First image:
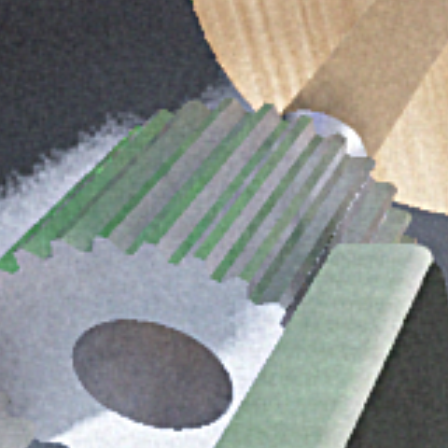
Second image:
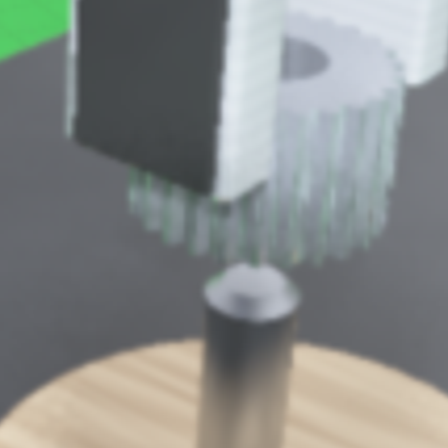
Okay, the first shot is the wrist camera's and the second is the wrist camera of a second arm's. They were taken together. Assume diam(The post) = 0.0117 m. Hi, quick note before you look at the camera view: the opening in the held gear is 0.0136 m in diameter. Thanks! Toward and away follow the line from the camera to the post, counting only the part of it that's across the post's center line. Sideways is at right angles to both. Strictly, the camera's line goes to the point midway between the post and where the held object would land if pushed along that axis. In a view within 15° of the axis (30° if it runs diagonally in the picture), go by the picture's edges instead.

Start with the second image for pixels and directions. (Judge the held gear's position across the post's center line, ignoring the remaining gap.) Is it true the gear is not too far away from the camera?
No
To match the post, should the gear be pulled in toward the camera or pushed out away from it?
Pulled in
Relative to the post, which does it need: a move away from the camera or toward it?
toward
